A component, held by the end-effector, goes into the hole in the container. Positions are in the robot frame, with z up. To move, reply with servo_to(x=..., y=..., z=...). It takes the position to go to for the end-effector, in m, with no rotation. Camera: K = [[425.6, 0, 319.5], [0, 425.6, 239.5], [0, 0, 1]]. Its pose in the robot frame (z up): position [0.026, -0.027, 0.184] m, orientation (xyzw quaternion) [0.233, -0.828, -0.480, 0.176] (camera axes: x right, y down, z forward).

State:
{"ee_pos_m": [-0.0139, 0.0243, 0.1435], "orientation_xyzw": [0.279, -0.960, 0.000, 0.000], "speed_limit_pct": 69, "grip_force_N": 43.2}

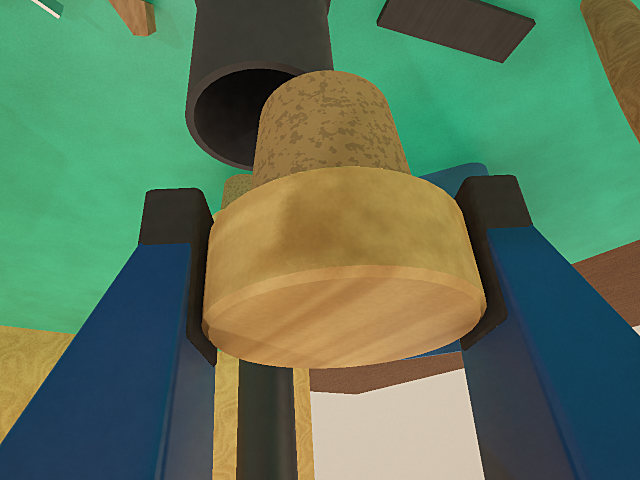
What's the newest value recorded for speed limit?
69%

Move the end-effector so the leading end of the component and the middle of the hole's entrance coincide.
servo_to(x=-0.0069, y=0.0378, z=0.1354)
